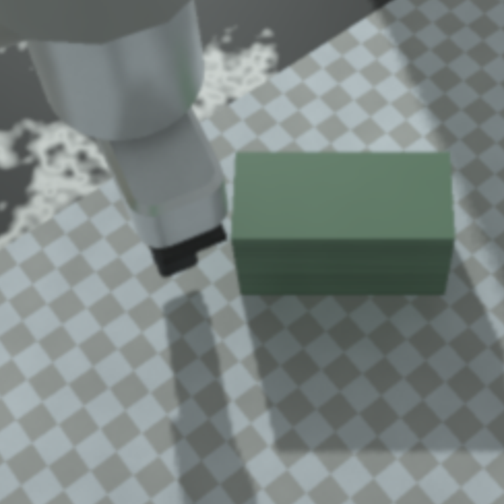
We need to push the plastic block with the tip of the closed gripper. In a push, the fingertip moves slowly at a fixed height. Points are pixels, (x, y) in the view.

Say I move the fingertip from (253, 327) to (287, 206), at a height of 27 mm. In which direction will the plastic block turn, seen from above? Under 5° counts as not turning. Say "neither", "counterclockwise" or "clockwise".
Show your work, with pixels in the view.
In the view, it goes mostly up.
The center of mass is at (342, 225).
The push's line passes left of the center of mass.
Pushing up, left of the center of mass, turns it clockwise.
Answer: clockwise
